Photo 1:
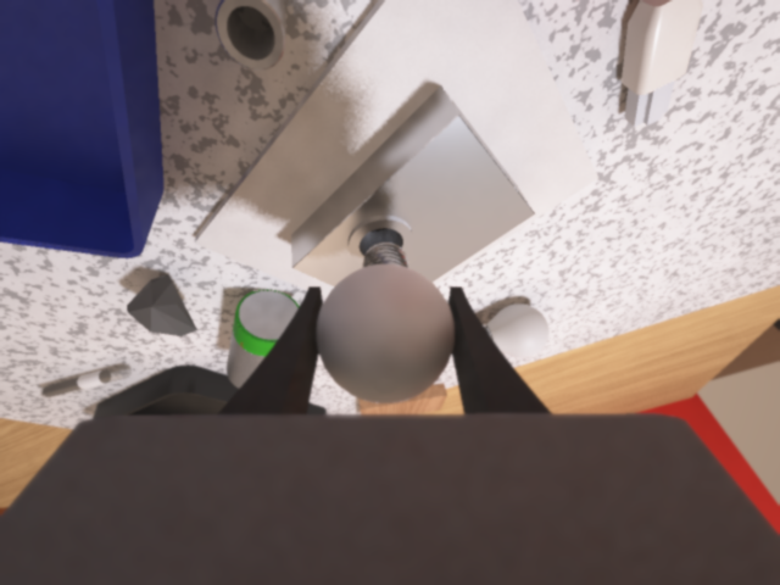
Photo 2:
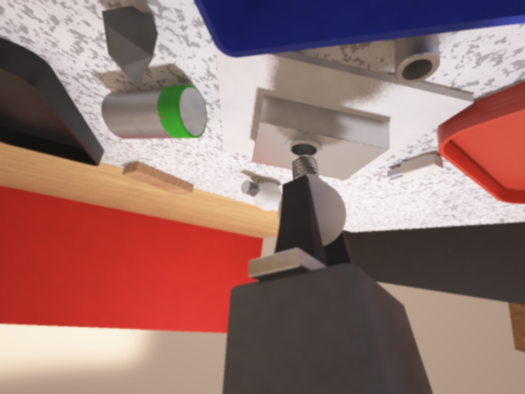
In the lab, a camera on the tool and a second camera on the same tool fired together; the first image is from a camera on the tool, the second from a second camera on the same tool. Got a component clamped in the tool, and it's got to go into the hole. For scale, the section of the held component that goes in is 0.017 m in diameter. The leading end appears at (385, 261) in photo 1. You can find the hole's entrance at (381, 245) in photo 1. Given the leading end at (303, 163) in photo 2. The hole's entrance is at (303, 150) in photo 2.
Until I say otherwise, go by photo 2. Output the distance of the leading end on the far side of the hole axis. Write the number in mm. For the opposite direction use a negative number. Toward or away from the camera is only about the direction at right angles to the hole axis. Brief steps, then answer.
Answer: Photo 2: leading end at (303, 163), hole at (303, 150)
Photo 1: leading end at (385, 261), hole at (381, 245)
Let g be the gap along the axis, d the offset away from photo 2's camera, and s the offset to the right in photo 2
s ≈ 0.8 mm
In photo 2 it looks 8.2 mm out along the axis: 0.87 g + 0.48 d = 8.2
In photo 1 it looks 0.2 mm across the axis (right is positive): 0.76 d + 0.65 s = 0.2
Solving: g = 9.7 mm, d = -0.4 mm
Answer: -0.4

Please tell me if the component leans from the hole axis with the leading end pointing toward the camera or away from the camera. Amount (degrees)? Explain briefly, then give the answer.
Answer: If it were straight, the component would be seen about 64° from end-on
It's seen about 47° from end-on
Its tail end leans 64 - 47 = 17° toward the camera, so its leading end points away from the camera
Answer: Away, 17 degrees

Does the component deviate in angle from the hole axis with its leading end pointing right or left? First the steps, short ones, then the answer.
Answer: Leading end at (303, 163)
10 mm back along its center line: (305, 174)
If it were straight, that would be at (302, 177)
The difference has a component of 2.8 px right
At about 1.57 px/mm, that's 2.8 / 1.57 = 1.8 mm
Its tail end leans asin(1.8 / 10) = 10° that way, so its leading end points left
Answer: Left
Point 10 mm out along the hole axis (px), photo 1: (385, 264)
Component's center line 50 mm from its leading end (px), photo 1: (385, 362)
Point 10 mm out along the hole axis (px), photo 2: (302, 163)
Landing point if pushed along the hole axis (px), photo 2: (305, 150)
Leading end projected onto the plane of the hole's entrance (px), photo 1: (381, 243)

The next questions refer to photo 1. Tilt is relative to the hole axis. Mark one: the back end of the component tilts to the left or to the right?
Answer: left

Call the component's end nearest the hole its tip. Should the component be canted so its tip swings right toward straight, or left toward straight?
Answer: Left
